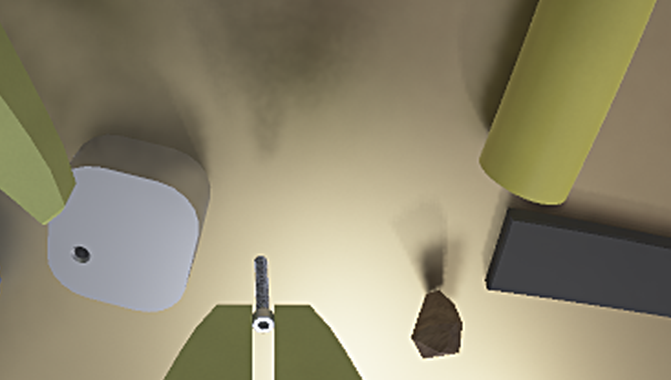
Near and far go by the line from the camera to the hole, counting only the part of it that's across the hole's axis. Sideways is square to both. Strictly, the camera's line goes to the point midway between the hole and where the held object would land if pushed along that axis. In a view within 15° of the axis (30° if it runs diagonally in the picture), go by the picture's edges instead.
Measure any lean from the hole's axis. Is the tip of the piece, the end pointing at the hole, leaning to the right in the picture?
No
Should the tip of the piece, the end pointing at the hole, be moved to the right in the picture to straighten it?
Yes
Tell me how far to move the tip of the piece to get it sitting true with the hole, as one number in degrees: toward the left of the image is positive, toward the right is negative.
-7°
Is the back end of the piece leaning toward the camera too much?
Yes
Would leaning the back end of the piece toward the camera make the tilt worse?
Yes
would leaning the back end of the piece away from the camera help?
yes
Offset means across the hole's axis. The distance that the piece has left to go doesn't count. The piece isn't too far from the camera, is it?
No, it isn't.
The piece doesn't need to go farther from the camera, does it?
Yes, it does.
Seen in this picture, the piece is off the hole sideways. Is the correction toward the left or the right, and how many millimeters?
Toward the left, 40 mm
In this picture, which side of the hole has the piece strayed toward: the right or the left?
It has strayed toward the right.
